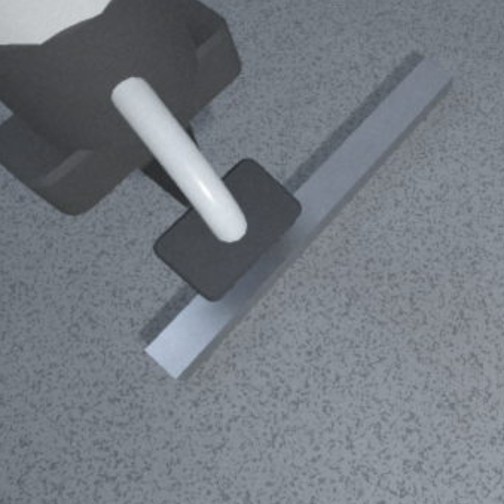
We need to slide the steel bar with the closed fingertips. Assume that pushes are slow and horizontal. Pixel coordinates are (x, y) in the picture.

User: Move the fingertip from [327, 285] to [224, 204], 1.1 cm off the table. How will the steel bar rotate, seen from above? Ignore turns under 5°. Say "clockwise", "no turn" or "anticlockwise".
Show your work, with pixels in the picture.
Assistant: In the picture, it goes mostly left.
The center of mass is at [318, 202].
The push's line passes below the center of mass.
Pushing left, below the center of mass, turns it clockwise.
Answer: clockwise
